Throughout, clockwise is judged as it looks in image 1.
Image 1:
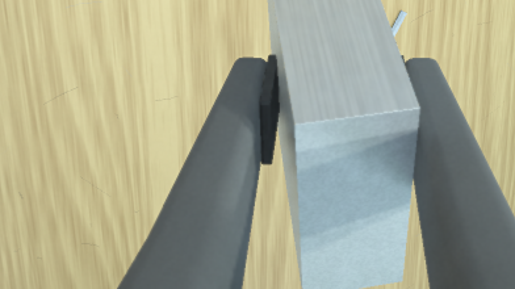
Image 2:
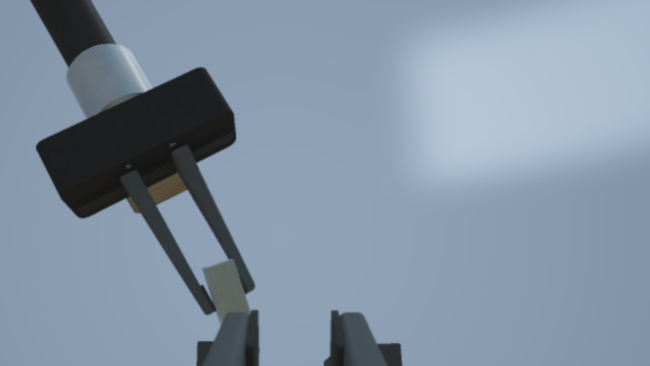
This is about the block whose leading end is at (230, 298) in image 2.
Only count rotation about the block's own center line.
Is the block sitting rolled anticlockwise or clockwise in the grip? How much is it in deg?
10.3 deg anticlockwise
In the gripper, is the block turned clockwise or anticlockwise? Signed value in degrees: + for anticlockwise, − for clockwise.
+10.3
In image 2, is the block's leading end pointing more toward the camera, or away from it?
toward
